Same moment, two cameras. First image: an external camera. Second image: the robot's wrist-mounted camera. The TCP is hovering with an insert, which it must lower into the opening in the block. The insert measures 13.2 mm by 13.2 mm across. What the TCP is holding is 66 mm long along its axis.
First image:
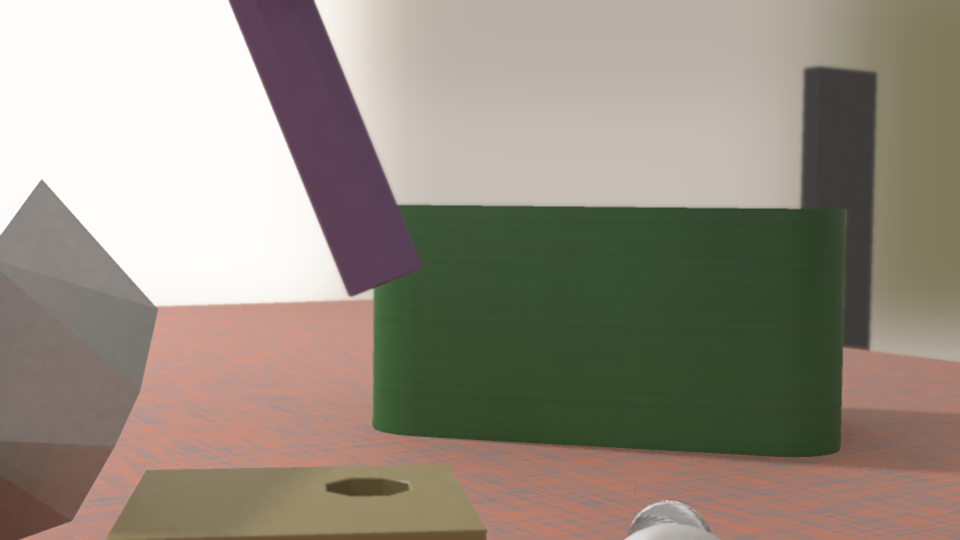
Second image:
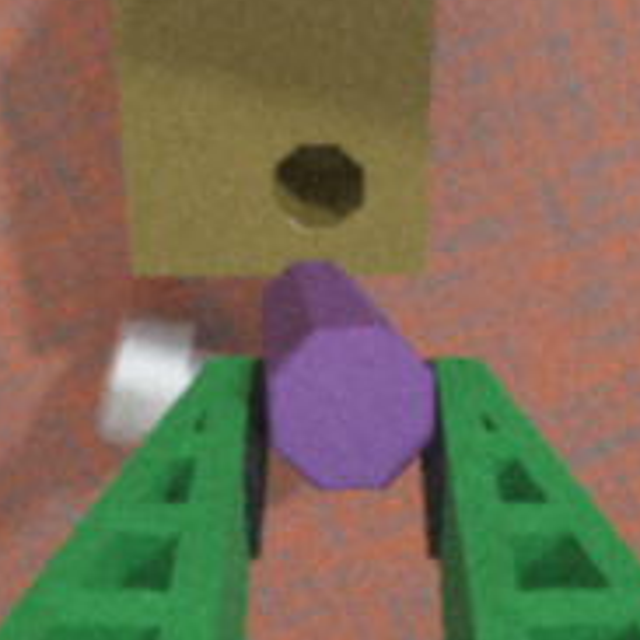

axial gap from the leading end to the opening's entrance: 34.5 mm
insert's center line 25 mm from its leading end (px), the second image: (323, 337)
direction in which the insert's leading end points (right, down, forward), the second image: [-0.07, -0.15, 0.99]
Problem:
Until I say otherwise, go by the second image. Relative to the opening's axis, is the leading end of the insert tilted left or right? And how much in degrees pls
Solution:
3° left
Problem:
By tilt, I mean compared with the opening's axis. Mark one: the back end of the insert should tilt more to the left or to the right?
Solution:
left
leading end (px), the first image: (385, 283)
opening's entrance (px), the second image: (318, 187)
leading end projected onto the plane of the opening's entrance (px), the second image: (317, 202)
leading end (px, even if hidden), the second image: (312, 310)
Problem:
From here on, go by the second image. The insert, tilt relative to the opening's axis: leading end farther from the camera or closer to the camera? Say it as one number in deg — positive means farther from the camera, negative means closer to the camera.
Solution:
22
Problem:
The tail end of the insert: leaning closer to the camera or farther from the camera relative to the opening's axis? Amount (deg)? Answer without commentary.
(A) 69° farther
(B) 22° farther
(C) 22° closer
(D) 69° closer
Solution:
C
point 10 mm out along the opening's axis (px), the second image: (317, 214)
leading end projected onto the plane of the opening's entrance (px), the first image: (384, 486)
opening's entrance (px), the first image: (368, 486)
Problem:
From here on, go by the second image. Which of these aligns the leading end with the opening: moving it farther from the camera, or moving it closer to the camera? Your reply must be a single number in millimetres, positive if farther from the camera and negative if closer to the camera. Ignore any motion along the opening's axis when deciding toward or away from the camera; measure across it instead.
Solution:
-2.7
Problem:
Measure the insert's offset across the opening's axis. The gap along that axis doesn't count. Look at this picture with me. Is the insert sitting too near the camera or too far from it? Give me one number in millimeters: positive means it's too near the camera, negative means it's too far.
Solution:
-2.7 mm
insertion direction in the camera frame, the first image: [-0.01, 1.00, 0.05]
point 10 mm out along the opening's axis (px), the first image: (368, 427)
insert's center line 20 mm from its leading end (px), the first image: (340, 173)
